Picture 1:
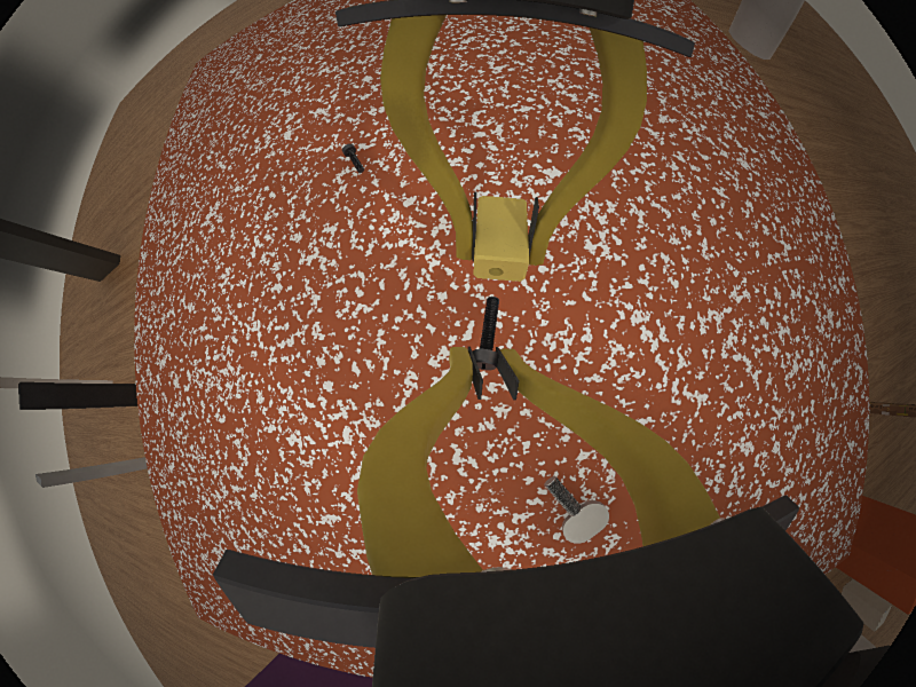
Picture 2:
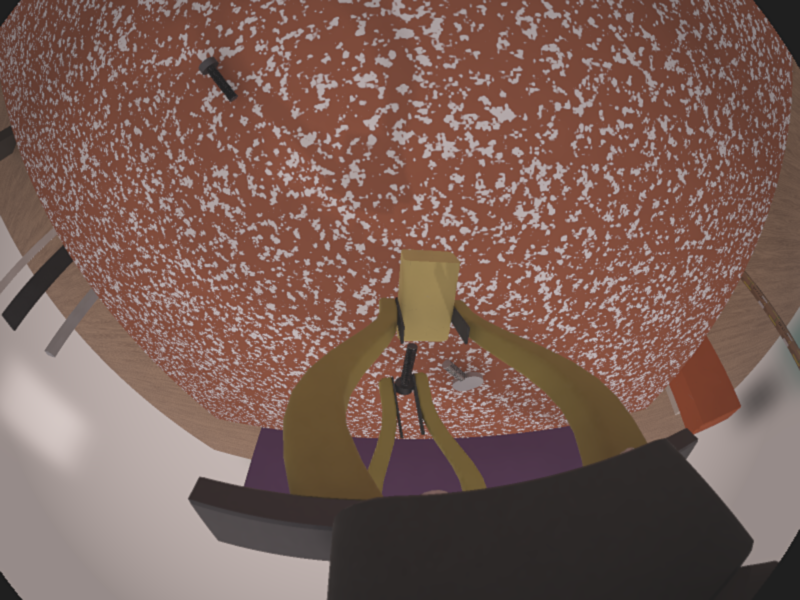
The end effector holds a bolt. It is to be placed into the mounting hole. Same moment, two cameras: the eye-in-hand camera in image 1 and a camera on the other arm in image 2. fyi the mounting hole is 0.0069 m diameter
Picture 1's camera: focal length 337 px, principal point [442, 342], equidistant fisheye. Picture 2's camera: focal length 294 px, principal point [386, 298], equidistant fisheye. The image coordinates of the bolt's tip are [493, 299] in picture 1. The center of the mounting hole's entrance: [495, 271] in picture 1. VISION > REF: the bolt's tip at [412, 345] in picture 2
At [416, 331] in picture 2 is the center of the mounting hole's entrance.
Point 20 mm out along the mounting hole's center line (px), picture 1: [494, 310]
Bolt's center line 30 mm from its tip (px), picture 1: [484, 361]
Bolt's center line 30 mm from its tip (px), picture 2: [403, 386]
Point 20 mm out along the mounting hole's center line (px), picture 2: [413, 363]
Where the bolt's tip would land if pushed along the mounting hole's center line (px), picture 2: [414, 326]
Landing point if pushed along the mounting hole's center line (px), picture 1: [494, 277]
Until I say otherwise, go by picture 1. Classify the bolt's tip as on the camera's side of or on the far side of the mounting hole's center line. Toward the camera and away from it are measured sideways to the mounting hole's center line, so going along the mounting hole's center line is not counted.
Far side
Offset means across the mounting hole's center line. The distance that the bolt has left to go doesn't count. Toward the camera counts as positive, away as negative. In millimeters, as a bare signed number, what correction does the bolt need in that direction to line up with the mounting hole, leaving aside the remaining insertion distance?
5
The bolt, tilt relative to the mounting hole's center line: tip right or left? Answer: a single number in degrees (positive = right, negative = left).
4
